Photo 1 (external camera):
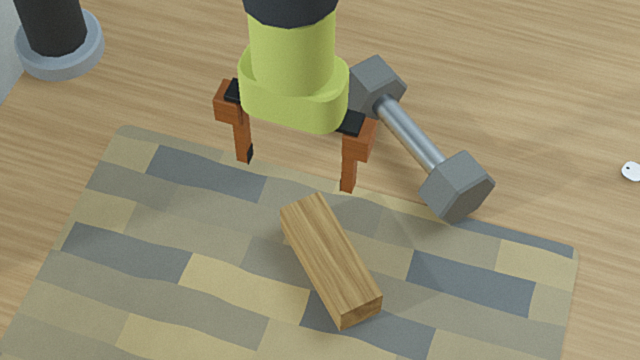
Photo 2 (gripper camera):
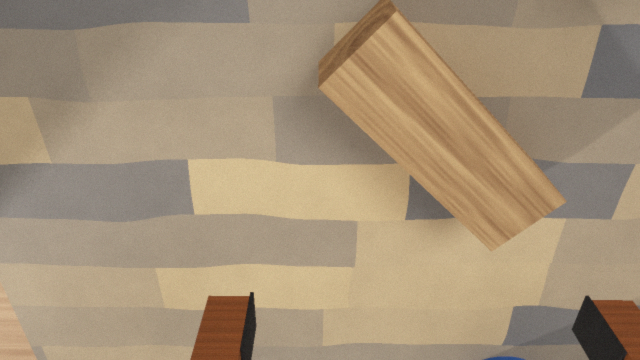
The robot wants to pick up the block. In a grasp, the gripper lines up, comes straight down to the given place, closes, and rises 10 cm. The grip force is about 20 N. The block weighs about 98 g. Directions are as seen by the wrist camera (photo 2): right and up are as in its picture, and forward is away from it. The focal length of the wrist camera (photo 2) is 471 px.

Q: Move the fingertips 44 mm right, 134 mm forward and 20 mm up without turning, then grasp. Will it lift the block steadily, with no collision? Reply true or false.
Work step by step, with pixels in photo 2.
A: Open fingertips: (376, 199) and (521, 201)
Their height above the table: 6 mm
Way in: clear.
The fingers overlap it by 28 mm from their tips.
They meet a corner or a slope.
That's too steep for friction to hold.
Answer: false

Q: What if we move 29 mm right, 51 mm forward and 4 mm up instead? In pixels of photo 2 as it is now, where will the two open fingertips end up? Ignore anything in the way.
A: (359, 257) and (580, 259)

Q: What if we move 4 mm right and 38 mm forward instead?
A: (284, 275) and (524, 278)

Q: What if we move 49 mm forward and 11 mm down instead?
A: (275, 302) and (498, 305)

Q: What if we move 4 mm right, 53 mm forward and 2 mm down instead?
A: (288, 272) and (507, 275)

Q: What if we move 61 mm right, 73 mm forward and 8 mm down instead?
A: (437, 277) and (631, 279)
